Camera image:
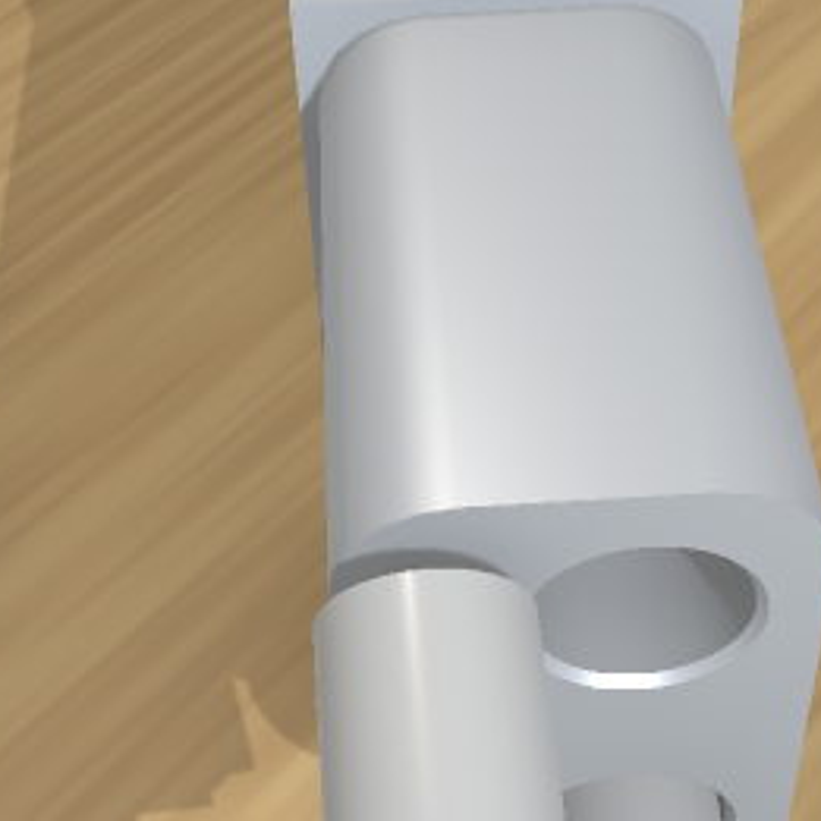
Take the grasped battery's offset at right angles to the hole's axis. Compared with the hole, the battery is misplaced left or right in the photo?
Left
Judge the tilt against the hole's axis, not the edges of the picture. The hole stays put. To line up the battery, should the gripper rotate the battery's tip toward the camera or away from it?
Rotate the tip 8.1° away from the camera.
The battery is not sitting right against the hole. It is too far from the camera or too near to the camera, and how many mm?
Too near to the camera, by 8.2 mm.
